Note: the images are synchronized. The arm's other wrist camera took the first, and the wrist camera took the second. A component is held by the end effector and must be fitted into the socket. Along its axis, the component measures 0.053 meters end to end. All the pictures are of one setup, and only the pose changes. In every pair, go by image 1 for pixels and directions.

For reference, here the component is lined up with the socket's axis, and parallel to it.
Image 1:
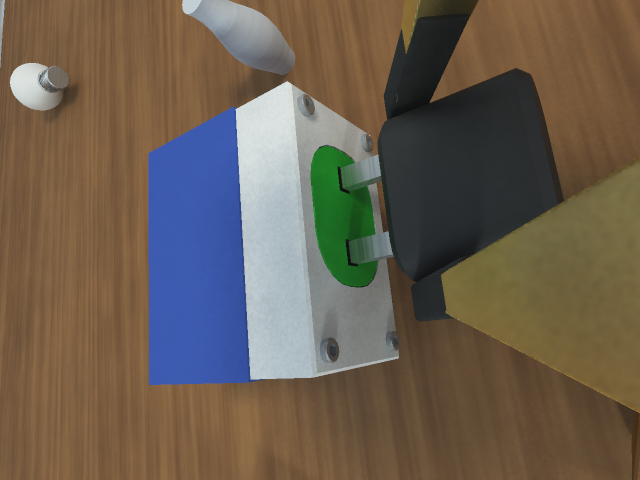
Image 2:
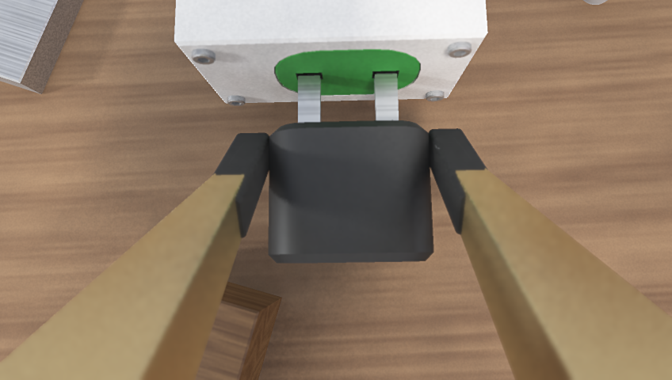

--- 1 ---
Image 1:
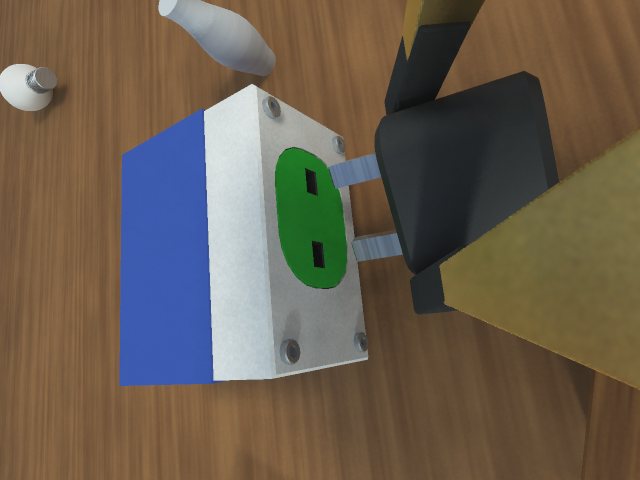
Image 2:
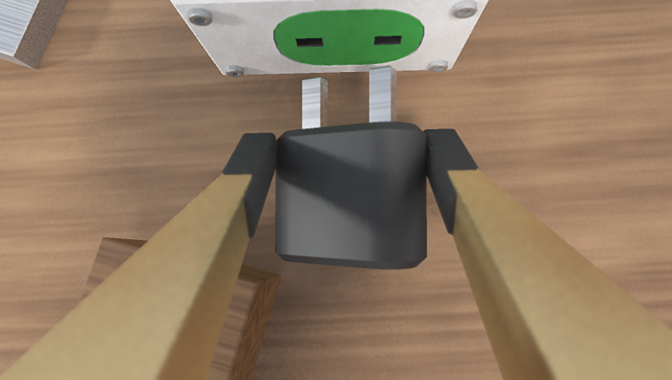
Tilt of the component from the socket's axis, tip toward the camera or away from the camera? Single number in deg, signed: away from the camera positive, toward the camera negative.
-6
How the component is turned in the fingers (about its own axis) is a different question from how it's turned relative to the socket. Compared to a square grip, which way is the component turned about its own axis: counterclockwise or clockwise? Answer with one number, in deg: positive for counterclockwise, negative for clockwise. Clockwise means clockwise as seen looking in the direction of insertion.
28
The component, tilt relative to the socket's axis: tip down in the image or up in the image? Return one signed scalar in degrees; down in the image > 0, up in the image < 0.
-3
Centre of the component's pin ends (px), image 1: (344, 213)
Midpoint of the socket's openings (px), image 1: (314, 217)
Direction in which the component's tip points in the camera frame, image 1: [-0.87, 0.17, 0.46]
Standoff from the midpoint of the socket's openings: 8.5 mm

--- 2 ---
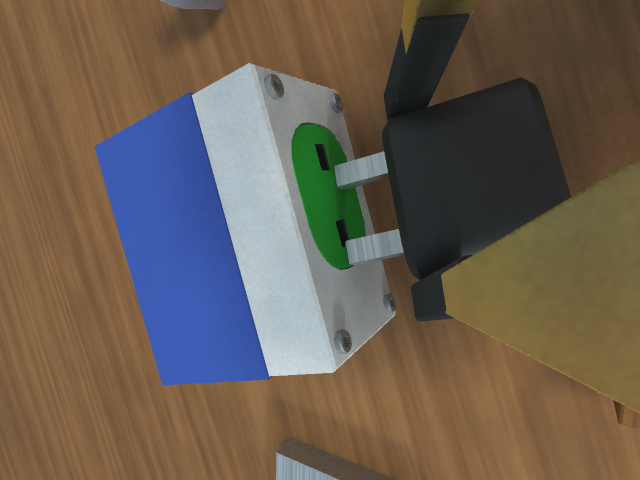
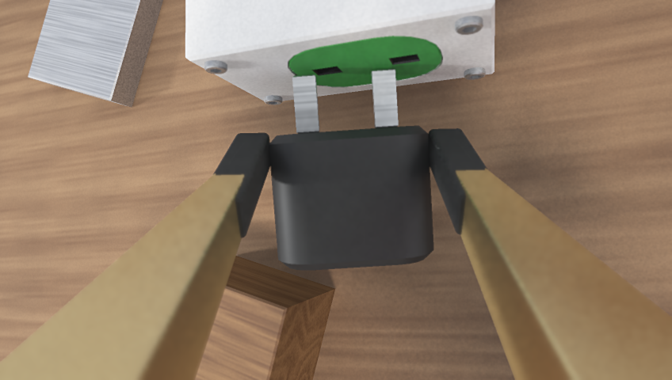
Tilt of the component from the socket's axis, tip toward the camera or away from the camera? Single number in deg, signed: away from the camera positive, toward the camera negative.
-11
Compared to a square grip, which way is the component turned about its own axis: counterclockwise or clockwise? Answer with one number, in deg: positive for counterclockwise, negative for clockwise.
0
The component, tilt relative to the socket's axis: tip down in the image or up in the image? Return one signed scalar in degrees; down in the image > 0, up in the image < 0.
-2
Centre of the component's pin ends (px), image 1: (342, 215)
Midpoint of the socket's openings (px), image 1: (332, 195)
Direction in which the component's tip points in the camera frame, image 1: [-0.92, 0.21, 0.33]
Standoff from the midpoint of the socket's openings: 1.3 mm
